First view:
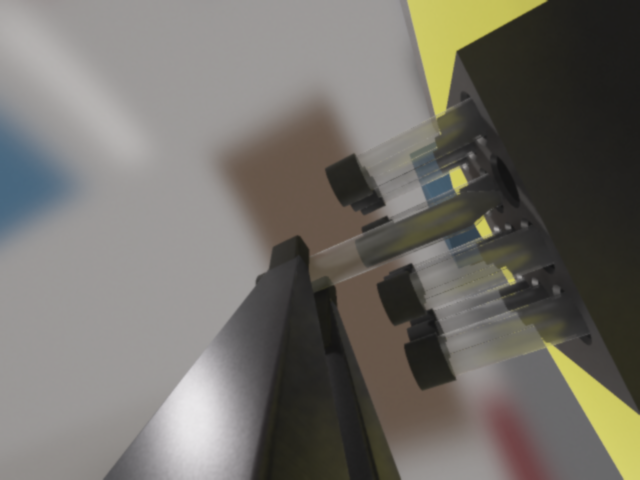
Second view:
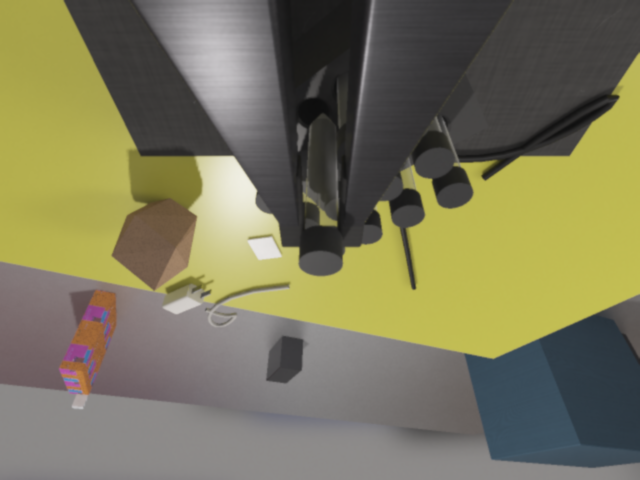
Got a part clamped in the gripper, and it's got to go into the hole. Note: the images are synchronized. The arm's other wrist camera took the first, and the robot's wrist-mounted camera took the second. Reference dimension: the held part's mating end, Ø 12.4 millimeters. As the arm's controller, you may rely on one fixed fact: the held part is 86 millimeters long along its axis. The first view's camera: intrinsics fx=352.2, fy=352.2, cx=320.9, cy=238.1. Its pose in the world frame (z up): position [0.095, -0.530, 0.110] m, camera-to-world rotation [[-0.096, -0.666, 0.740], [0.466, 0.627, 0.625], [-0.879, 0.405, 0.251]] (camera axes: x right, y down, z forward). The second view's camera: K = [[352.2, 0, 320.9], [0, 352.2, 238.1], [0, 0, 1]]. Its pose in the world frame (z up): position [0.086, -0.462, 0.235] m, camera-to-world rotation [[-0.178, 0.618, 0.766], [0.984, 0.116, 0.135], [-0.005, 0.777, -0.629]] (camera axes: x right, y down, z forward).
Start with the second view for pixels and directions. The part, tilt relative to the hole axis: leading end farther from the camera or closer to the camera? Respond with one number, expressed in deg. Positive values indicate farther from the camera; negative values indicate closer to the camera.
-1
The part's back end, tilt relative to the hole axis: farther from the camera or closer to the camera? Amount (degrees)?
farther, 1 deg
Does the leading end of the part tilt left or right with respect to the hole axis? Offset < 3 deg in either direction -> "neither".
neither
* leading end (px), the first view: (501, 195)
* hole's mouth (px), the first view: (504, 181)
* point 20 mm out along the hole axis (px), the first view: (440, 209)
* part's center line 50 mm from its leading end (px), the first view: (354, 256)
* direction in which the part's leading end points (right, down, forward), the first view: [0.88, -0.39, -0.26]
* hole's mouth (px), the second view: (313, 114)
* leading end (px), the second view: (323, 116)
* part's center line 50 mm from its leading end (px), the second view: (321, 188)
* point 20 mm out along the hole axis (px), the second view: (312, 138)
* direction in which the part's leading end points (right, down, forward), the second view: [0.01, -0.78, 0.62]
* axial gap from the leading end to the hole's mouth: 1.7 mm
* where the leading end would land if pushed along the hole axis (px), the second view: (323, 114)
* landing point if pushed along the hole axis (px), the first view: (507, 192)
